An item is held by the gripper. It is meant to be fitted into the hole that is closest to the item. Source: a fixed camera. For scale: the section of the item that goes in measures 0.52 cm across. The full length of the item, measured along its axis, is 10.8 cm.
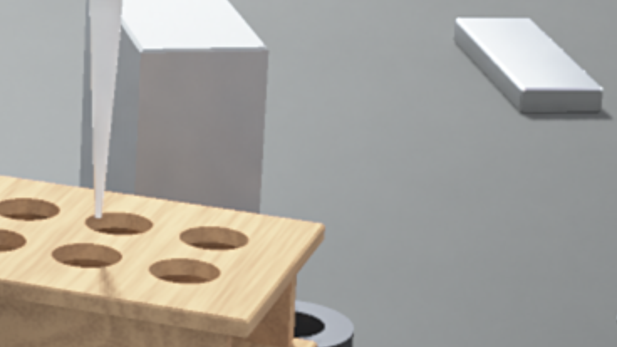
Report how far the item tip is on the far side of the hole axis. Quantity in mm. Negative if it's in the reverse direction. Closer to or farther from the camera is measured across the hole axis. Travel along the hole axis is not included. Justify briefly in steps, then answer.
Lower end at [98, 216], hole at [86, 255]
Gap along the axis ≈ 5.3 mm
Pushed straight in, it lands at [96, 249]
Its miss has a component of 6.4 px to the far side
Scale that way ≈ 2.34 px/mm
Offset = 6.4 / 2.34 = 2.7 mm
So: 2.7
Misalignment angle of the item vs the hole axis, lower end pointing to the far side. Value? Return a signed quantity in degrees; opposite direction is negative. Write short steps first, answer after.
If it were straight, the item would be seen about 70° from end-on
It's seen about 71° from end-on
Its top leans 71 - 70 = 1° to the far side, so its lower end points to the near side
So: -1
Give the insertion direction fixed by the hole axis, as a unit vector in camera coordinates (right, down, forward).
[-0.01, 0.96, 0.29]
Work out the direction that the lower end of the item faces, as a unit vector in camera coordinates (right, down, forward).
[-0.01, 0.96, 0.28]
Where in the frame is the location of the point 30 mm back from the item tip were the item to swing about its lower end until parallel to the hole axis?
[105, 26]
